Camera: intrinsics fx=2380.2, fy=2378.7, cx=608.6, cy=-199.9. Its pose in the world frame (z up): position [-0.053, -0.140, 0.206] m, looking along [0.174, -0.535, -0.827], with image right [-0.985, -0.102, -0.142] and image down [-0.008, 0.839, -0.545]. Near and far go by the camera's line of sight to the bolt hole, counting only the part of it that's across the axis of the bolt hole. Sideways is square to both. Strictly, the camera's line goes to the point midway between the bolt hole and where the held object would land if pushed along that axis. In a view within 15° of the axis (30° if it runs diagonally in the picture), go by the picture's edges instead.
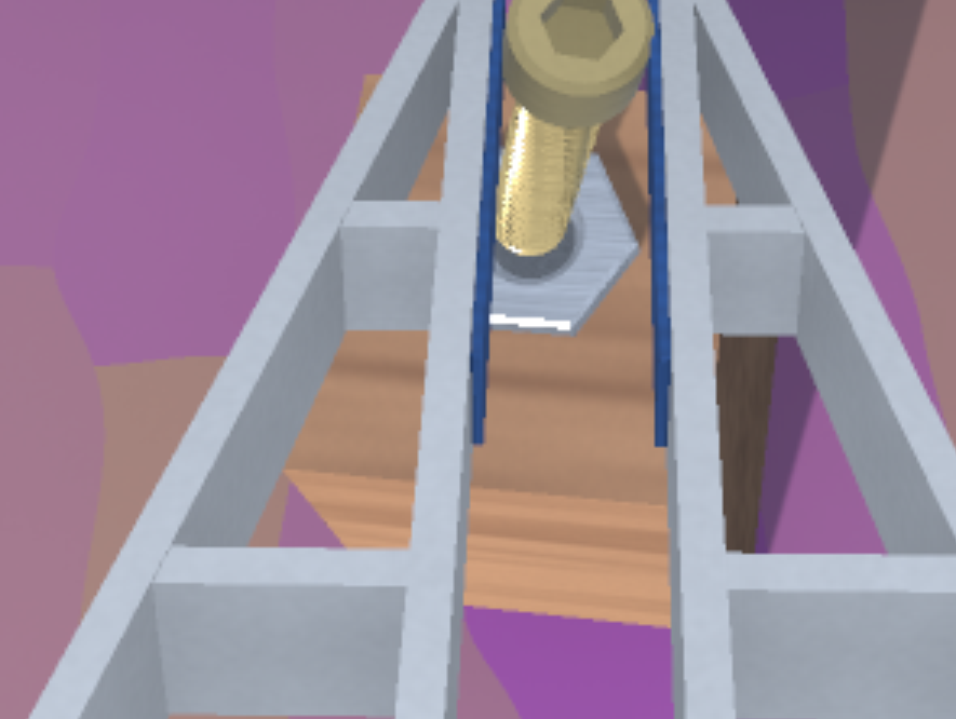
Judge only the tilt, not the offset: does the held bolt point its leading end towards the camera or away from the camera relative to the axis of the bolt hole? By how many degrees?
away, 9.4 deg
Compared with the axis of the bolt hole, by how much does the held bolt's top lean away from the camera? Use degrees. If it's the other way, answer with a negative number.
-9.4
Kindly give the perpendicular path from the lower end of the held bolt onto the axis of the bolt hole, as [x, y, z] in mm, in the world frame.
[0.5, -0.4, 0.0]
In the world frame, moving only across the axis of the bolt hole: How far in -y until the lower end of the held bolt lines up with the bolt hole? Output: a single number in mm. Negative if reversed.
0
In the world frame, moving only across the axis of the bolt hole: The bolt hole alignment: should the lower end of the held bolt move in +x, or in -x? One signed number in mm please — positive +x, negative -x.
0
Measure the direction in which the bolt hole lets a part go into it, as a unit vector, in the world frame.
[0.00, 0.00, -1.00]
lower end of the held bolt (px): (528, 219)
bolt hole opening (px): (531, 234)
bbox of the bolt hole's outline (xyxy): [489, 194, 574, 274]
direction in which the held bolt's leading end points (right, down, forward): [-0.12, 0.49, 0.86]
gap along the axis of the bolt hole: 4 mm
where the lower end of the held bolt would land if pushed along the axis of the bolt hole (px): (537, 238)
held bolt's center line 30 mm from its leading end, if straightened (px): (450, 35)
